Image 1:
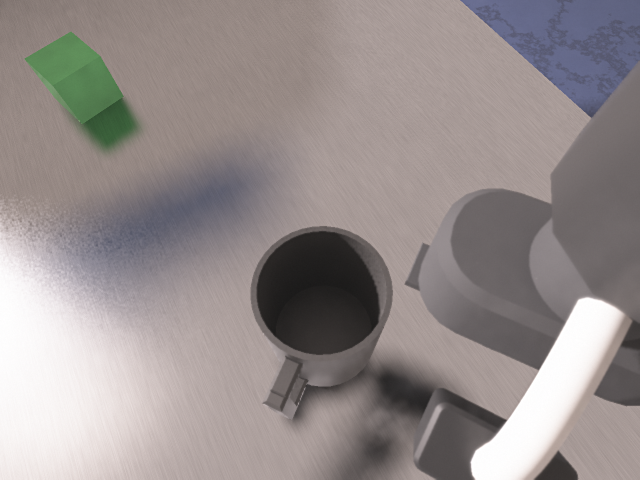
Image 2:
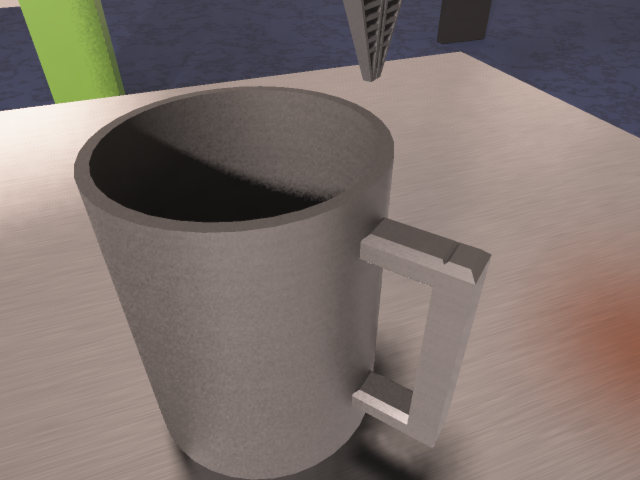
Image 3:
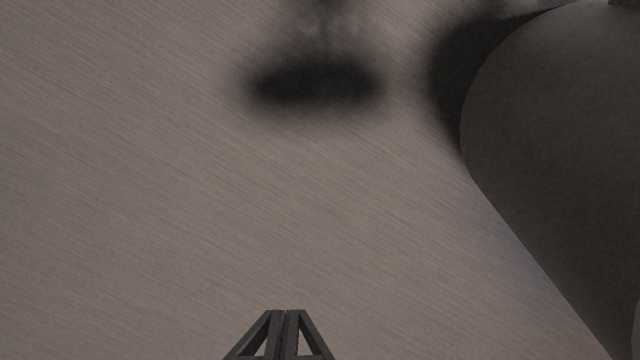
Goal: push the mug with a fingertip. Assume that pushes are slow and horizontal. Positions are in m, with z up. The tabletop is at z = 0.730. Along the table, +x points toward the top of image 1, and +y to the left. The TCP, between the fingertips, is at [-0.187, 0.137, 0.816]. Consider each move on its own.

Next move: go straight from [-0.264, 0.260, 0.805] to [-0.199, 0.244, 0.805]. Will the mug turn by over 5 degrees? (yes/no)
no

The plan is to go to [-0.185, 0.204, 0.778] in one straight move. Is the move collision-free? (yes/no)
no
